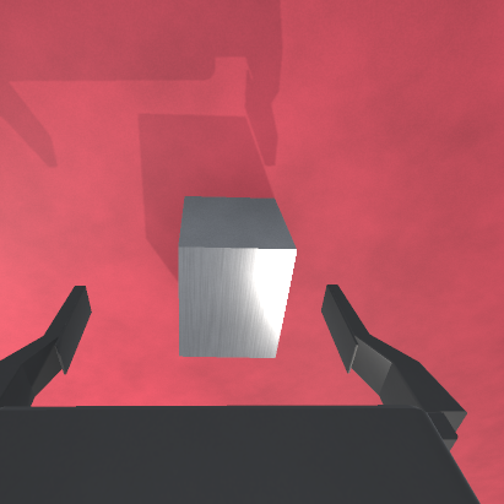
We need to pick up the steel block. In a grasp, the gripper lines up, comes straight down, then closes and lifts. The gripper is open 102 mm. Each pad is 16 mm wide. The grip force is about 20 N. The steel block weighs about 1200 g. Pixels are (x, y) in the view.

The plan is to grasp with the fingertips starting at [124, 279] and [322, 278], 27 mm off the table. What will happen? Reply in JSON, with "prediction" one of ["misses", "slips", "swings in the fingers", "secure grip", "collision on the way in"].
{"prediction": "secure grip"}
